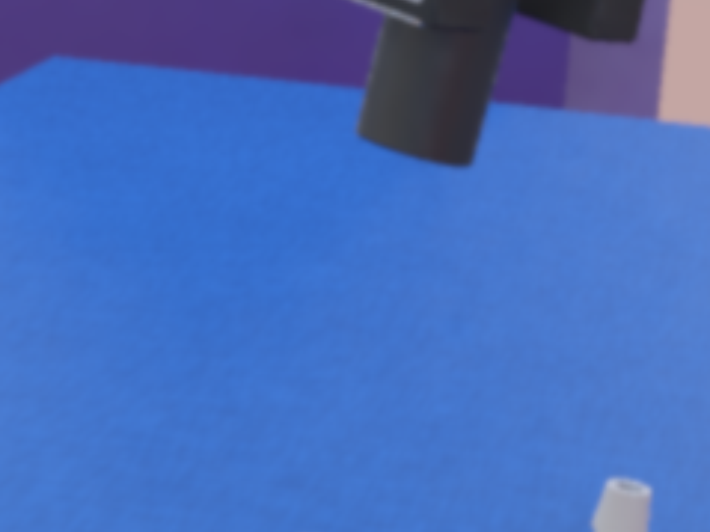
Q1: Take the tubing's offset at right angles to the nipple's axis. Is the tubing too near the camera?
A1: Yes
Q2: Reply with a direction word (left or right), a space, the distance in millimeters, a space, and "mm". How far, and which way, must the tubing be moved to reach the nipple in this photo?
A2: right 26.9 mm
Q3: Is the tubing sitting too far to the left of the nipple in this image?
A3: Yes
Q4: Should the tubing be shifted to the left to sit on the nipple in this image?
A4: No
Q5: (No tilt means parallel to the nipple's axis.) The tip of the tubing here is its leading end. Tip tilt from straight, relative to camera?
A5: 4° toward the camera.
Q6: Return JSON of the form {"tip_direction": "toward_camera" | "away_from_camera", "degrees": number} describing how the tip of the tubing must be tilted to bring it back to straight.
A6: {"tip_direction": "away_from_camera", "degrees": 4}
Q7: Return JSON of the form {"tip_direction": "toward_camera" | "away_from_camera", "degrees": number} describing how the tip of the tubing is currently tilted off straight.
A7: {"tip_direction": "toward_camera", "degrees": 4}
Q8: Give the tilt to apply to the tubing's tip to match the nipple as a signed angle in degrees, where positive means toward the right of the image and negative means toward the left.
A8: +4°
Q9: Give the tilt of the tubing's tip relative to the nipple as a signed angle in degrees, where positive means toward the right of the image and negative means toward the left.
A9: -4°
